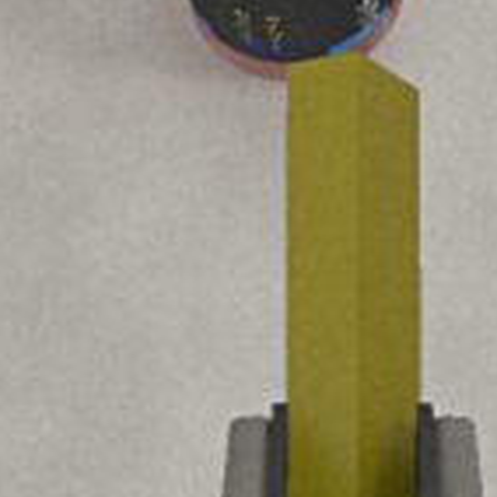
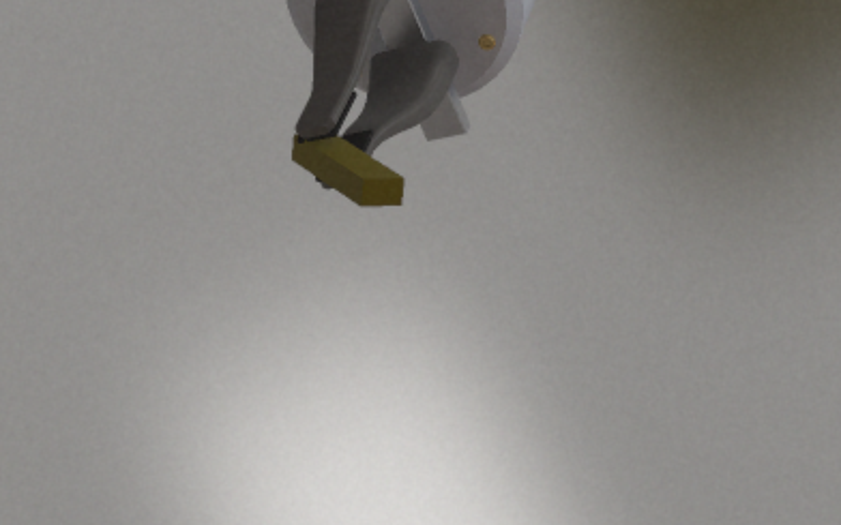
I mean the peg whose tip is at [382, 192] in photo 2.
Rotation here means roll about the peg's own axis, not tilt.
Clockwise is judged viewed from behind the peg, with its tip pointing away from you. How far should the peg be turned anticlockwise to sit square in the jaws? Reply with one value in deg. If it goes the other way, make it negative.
-30
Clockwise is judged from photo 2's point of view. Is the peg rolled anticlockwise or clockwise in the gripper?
clockwise
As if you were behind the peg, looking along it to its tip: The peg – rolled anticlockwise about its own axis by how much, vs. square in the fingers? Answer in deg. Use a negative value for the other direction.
+30
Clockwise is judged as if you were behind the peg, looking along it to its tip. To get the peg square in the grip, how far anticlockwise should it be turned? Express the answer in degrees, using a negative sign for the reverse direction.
-30
